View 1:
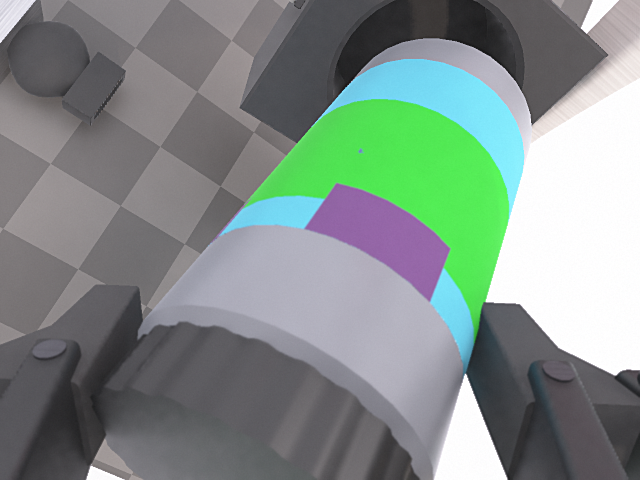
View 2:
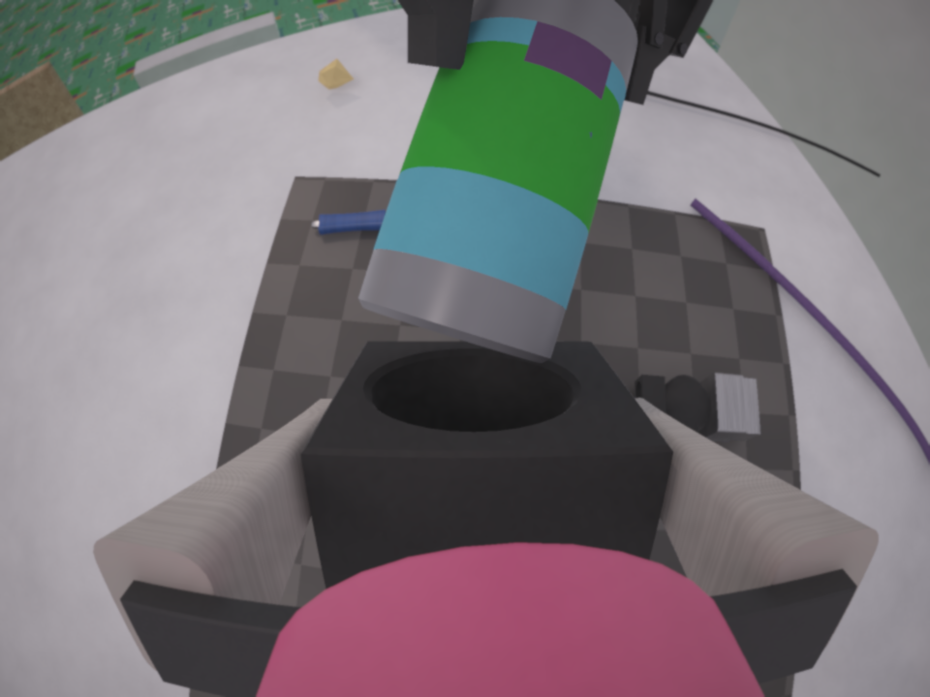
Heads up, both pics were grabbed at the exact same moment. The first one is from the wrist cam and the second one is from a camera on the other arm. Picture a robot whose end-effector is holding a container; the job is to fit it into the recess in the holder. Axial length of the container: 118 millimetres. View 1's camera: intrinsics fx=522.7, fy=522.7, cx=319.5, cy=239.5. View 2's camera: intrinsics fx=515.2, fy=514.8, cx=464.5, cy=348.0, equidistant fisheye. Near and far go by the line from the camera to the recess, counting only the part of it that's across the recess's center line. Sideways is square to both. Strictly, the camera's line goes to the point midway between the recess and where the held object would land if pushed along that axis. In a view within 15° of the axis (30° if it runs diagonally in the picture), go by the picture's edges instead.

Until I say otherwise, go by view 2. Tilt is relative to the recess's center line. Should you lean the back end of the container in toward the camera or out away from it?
toward
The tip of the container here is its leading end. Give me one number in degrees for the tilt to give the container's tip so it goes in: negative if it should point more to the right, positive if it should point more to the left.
-17.4°
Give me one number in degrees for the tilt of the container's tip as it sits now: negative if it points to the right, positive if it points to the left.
+17.4°
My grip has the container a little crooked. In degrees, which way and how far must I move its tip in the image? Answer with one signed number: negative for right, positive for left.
-17.4°
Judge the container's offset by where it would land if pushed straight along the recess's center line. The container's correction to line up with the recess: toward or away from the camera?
Toward
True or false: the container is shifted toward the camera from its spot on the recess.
False
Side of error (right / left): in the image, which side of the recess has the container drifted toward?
Left
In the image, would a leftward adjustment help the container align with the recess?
No
